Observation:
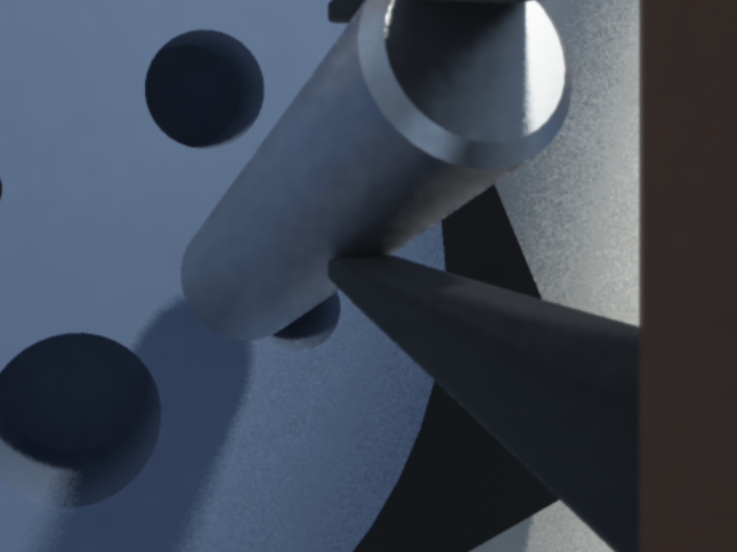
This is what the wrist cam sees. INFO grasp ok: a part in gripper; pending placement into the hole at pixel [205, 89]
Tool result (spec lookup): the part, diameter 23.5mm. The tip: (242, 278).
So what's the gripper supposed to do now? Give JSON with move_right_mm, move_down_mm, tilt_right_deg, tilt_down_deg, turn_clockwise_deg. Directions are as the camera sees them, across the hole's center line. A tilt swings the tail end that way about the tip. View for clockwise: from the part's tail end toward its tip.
{"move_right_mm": -5.2, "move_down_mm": -35.5, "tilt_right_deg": -5, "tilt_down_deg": 20, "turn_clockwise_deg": 0}
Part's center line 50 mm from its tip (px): (324, 198)
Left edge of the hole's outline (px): (144, 88)
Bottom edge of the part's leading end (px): (246, 331)
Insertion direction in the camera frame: [-0.23, 0.03, 0.97]
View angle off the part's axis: 19°
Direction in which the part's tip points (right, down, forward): [-0.31, 0.37, 0.87]
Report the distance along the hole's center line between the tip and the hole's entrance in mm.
Unclear from nearly end-on: roughly 1 to 23 mm. A side view would help.
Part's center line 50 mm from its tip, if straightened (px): (296, 327)
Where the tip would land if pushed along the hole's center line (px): (230, 267)
